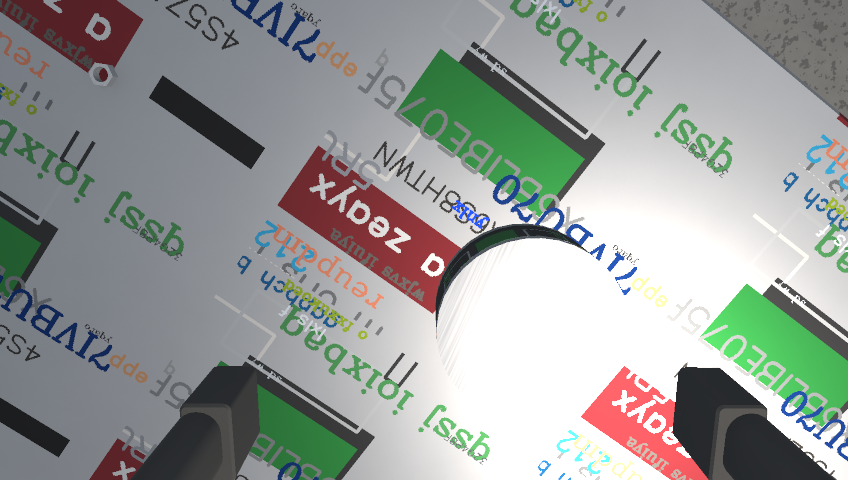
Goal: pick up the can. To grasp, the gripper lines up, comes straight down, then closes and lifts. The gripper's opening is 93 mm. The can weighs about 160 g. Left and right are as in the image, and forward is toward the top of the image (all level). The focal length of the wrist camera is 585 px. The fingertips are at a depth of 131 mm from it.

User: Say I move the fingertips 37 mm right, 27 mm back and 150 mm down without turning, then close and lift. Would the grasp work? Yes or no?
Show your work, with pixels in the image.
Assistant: Open fingertips: (425, 305) and (617, 306)
Their height above the table: 9 mm
Way in: clear.
The fingers overlap it by 26 mm from their tips.
Width at the pads: 84 mm
Once gripped, the pads press on it head-on.
Weight: about 160 g
Center of mass: (526, 318), 3 mm horizontally from the middle of where it's gripped
The pads can hold that.
Answer: Yes
